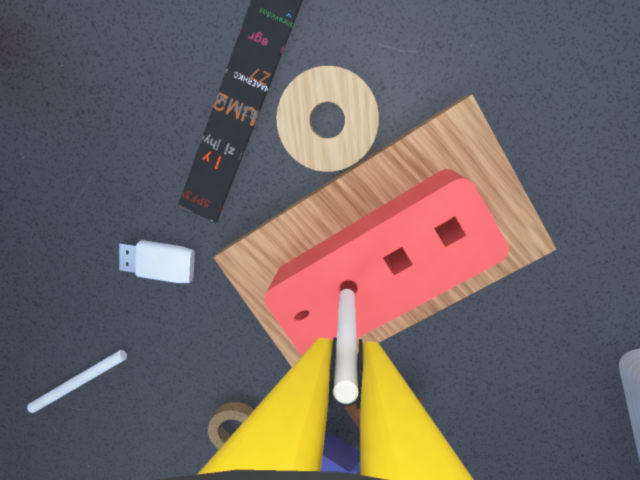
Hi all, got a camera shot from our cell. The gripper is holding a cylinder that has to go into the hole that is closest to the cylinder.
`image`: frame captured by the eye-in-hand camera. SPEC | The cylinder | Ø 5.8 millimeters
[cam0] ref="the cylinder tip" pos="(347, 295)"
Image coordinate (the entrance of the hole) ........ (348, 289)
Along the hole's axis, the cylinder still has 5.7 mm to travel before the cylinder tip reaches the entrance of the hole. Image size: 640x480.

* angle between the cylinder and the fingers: 6 degrees

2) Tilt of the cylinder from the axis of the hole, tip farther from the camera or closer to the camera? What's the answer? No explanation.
farther

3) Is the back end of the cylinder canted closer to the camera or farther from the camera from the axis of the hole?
closer
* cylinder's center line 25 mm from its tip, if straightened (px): (345, 325)
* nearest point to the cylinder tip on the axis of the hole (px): (348, 294)

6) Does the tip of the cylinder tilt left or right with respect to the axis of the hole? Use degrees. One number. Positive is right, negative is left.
-1

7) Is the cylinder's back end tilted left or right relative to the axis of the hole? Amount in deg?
1 degree right
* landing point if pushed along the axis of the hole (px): (347, 290)
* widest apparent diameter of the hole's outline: 17 px
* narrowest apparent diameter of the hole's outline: 16 px
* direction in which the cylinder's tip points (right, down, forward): [0.06, -0.21, 0.98]
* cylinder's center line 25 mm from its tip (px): (346, 320)
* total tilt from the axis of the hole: 4 degrees
